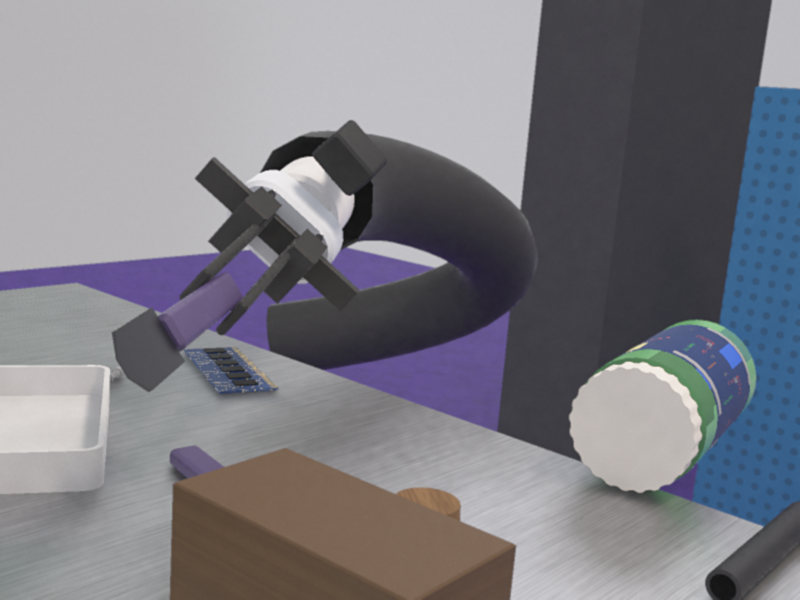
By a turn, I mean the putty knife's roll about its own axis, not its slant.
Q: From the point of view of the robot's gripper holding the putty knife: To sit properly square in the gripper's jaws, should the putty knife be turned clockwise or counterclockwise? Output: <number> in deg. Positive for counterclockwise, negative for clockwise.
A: -18
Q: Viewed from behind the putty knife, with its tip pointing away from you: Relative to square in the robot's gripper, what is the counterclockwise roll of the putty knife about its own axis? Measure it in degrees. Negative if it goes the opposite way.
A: +18
